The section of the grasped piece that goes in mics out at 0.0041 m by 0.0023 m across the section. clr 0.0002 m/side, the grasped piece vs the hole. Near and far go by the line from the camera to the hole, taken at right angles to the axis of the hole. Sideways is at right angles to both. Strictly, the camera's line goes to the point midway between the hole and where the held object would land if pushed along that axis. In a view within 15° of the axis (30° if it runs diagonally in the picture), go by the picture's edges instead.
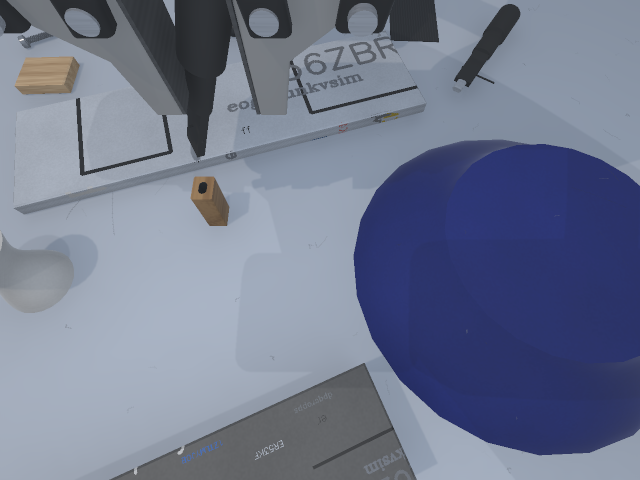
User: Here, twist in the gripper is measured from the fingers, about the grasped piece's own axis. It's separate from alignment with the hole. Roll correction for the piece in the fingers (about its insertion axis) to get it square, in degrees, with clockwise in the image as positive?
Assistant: 29°
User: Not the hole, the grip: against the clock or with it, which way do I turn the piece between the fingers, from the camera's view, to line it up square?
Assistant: with
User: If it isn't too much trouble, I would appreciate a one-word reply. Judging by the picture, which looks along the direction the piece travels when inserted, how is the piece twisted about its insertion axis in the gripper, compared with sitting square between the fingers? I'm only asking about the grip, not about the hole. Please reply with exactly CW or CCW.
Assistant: CCW
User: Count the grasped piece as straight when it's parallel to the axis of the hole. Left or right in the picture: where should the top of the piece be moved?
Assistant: Left
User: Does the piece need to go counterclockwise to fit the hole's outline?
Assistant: No
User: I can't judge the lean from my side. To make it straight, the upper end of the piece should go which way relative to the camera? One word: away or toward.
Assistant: away
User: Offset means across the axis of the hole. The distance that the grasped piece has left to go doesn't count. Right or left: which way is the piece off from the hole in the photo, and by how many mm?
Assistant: Right, 3.1 mm
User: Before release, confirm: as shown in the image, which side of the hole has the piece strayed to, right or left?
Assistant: Right
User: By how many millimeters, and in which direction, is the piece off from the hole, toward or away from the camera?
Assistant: 3.8 mm away from the camera
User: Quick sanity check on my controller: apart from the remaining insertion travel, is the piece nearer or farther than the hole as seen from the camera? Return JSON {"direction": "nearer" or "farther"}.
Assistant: {"direction": "farther"}
